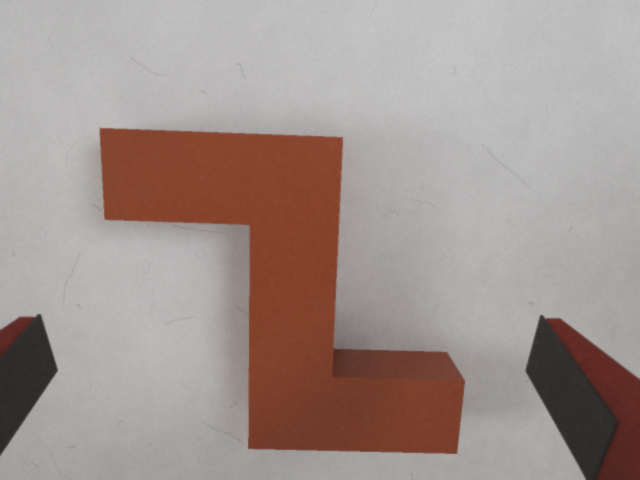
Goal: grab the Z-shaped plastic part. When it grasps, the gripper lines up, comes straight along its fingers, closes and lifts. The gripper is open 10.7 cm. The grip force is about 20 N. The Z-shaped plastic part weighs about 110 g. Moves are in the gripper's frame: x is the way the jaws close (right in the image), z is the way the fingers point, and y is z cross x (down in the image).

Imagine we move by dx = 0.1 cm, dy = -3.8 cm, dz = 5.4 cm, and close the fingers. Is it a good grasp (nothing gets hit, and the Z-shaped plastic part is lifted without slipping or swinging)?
No

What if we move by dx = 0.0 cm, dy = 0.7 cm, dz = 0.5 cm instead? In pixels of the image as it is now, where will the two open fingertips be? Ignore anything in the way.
(69, 354) and (518, 354)

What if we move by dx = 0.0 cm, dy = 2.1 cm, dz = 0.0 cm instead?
(71, 412) and (513, 412)

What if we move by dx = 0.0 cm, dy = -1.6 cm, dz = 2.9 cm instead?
(90, 220) and (499, 222)

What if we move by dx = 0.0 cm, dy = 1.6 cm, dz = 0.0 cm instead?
(66, 396) and (517, 396)

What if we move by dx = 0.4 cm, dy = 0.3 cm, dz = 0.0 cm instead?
(72, 352) and (548, 353)

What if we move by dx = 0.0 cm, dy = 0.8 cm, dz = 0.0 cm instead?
(58, 370) and (524, 371)
